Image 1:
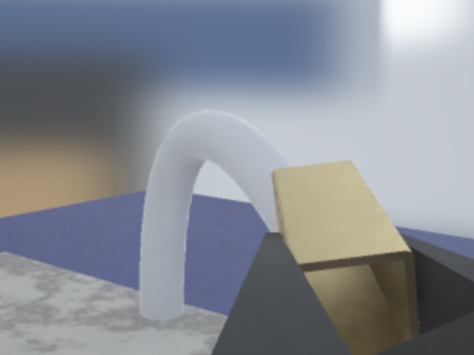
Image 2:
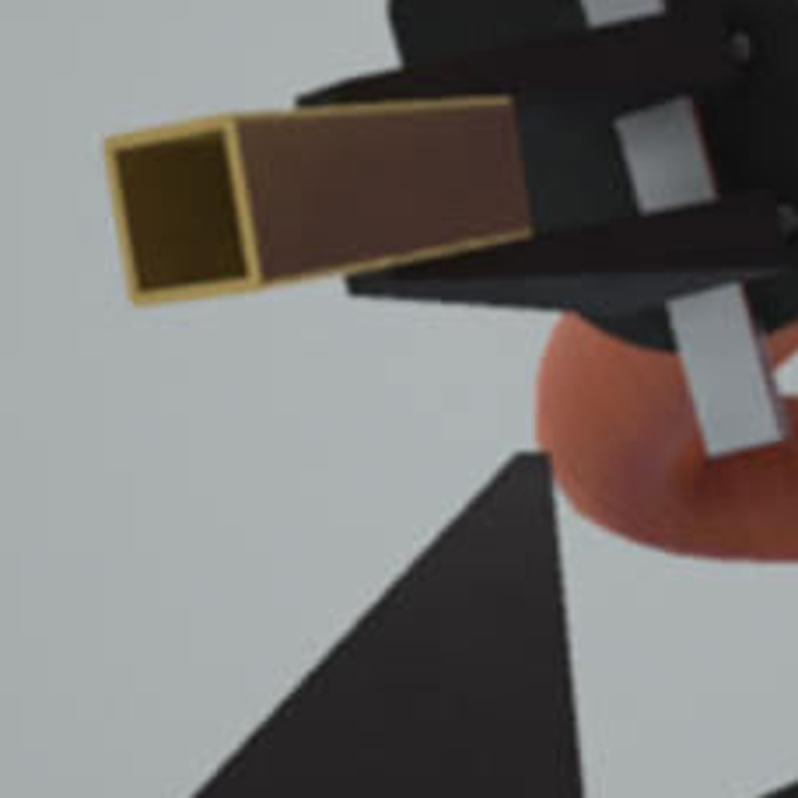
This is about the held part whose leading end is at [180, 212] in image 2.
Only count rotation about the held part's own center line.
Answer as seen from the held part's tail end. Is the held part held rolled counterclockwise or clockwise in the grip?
Counterclockwise
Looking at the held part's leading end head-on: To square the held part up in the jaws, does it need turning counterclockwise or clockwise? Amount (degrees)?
8° counterclockwise
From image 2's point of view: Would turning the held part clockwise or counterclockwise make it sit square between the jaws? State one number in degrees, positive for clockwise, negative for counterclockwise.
-8
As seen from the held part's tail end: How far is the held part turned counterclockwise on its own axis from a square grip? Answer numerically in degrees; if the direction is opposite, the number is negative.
8
